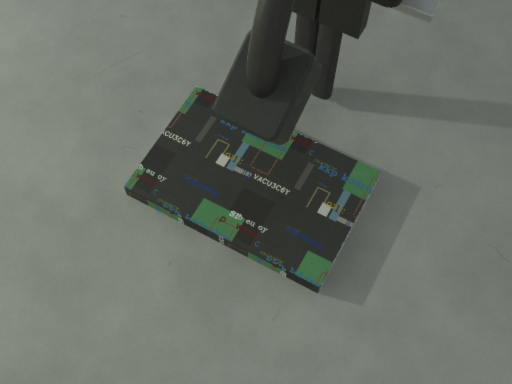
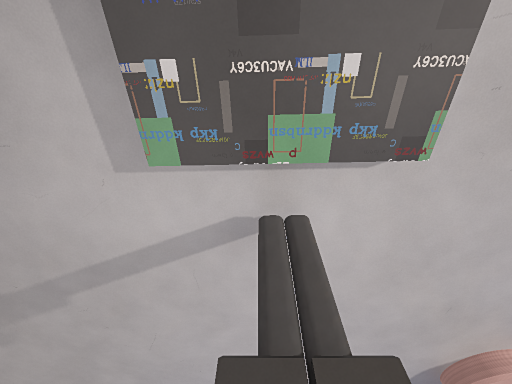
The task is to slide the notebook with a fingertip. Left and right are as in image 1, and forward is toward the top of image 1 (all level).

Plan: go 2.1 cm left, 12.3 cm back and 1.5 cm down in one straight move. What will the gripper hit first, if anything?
The notebook
